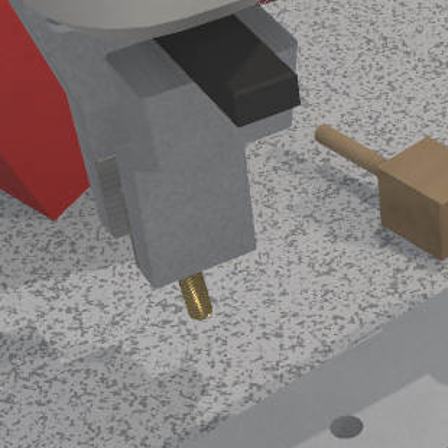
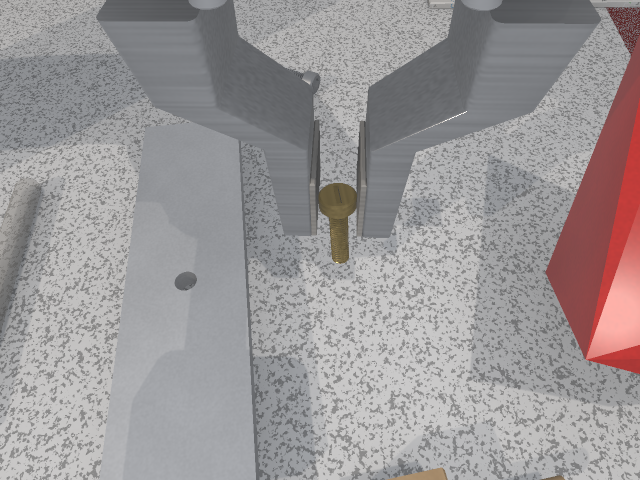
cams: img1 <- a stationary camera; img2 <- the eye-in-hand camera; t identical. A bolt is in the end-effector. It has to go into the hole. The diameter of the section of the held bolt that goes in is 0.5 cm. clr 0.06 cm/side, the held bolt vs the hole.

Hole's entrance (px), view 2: [185, 280]
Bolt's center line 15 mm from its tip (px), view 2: [338, 220]
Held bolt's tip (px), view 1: [200, 311]
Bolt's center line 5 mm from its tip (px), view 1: [195, 293]
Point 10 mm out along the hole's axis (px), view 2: [176, 261]
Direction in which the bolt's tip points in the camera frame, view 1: [0.06, 0.61, 0.79]
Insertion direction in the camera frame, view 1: [0.00, 0.69, 0.73]
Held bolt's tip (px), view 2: [340, 257]

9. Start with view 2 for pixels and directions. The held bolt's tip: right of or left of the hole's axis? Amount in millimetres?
44 mm right

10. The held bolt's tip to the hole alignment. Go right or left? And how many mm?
44 mm left
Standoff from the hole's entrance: 1 mm

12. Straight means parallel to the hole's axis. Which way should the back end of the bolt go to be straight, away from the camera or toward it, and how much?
Toward the camera, 6 degrees.
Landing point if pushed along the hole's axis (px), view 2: [340, 260]
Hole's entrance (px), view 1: [346, 427]
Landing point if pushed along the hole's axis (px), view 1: [201, 317]
